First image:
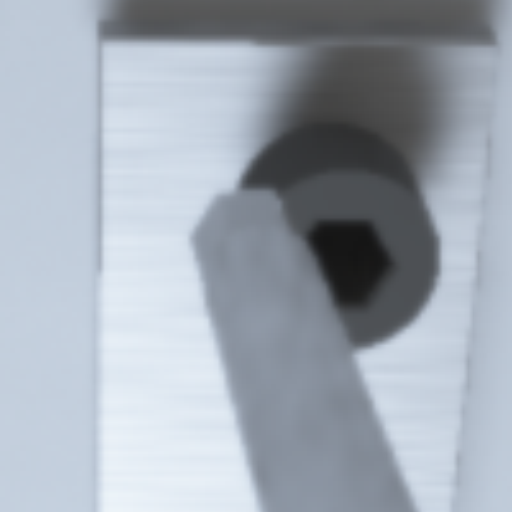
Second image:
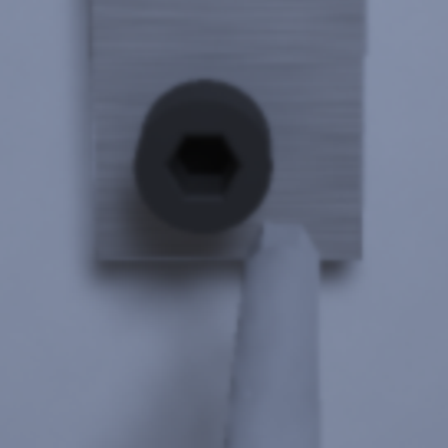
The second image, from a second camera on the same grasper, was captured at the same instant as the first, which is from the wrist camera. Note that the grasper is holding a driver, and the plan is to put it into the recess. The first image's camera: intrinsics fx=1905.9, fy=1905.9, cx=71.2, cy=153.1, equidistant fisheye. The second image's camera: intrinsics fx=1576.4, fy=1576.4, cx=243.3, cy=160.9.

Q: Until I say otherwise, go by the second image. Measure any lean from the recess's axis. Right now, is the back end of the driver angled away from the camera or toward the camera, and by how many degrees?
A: Away from the camera, 2 degrees
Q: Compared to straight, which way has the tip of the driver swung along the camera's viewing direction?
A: Toward the camera
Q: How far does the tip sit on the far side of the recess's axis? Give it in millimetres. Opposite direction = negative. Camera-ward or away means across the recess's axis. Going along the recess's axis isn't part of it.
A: +8.0
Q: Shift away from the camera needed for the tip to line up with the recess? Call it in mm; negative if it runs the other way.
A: -8.0
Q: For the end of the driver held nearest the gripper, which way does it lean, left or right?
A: left
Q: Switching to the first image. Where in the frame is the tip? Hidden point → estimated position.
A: [243, 233]
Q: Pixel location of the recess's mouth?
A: [342, 264]
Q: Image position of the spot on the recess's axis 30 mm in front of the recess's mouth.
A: [391, 428]
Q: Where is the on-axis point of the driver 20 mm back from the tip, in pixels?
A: [277, 332]
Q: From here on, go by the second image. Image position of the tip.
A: [282, 251]
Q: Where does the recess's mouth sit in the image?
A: [203, 167]
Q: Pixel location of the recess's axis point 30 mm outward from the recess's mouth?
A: [196, 239]
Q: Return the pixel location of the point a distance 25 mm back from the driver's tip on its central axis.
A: [278, 332]
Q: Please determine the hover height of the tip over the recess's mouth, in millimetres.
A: 10.8
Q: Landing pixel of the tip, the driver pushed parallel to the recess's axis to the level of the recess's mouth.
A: [280, 225]
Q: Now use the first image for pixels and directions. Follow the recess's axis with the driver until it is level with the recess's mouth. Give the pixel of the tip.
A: [233, 183]
